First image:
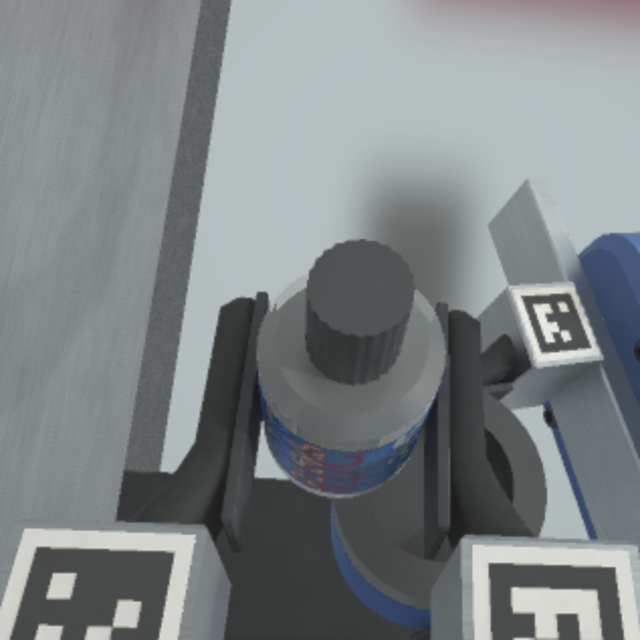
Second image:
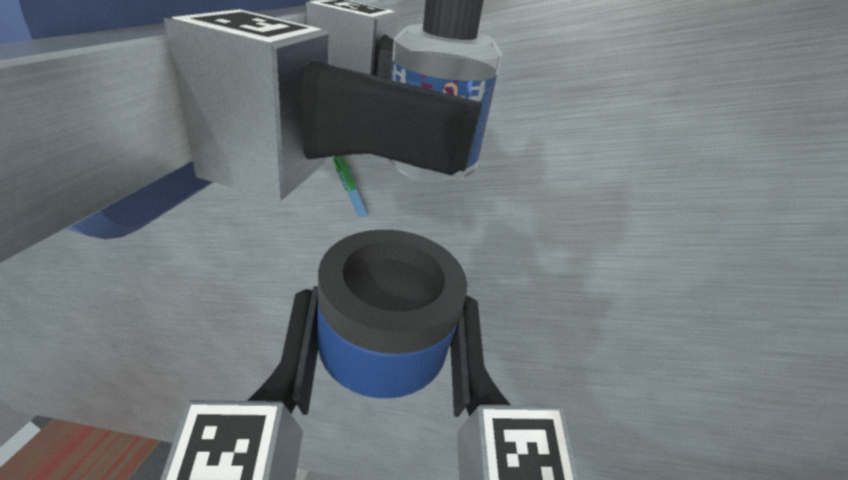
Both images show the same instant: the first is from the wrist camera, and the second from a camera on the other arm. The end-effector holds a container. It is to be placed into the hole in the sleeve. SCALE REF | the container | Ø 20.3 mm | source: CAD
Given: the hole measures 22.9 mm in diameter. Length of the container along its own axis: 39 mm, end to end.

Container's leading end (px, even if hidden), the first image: [341, 421]
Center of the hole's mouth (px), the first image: [441, 481]
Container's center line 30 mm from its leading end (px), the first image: [355, 326]
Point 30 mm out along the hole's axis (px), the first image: [471, 406]
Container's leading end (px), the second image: [431, 165]
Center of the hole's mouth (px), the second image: [394, 273]
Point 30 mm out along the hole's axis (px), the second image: [415, 148]
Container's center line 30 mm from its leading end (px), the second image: [452, 14]
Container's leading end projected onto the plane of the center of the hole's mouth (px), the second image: [417, 236]
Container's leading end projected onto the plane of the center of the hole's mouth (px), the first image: [338, 469]
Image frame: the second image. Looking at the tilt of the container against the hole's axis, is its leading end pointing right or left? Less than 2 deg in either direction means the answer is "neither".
Right
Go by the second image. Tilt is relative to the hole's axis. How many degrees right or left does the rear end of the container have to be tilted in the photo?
3° right.
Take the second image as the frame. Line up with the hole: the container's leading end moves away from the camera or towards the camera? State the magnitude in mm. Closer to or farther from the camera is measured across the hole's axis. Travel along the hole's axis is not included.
Towards, 15.4 mm
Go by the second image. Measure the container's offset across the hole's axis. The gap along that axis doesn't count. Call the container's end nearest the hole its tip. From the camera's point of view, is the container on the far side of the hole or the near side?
The far side
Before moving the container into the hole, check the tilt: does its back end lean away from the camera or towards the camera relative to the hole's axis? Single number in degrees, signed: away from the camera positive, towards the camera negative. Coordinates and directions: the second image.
-1
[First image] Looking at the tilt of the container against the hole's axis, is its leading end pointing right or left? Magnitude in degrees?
Left, 2 deg
